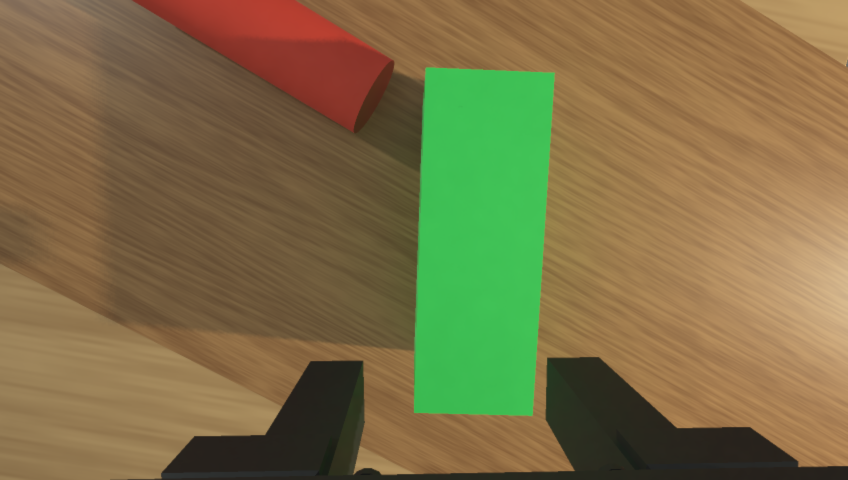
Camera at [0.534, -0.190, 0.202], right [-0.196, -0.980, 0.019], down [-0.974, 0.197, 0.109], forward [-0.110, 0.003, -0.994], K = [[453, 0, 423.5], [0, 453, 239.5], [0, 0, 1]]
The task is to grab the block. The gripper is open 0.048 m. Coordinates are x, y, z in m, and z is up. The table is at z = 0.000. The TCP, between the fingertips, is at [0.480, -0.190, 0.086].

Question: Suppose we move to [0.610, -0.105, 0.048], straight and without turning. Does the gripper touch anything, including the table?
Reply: No

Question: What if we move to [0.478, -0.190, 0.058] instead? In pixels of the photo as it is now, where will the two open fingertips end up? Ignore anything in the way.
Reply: [375, 356] and [521, 354]

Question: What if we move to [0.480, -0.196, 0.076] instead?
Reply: [391, 368] and [557, 366]

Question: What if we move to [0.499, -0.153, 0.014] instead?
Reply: [290, 289] and [404, 288]

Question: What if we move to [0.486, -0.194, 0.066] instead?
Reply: [383, 341] and [537, 339]

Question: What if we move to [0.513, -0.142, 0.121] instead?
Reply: [48, 356] and [312, 352]

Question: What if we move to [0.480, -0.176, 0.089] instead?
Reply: [310, 403] and [494, 400]

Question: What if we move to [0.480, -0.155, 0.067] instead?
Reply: [261, 384] and [417, 382]
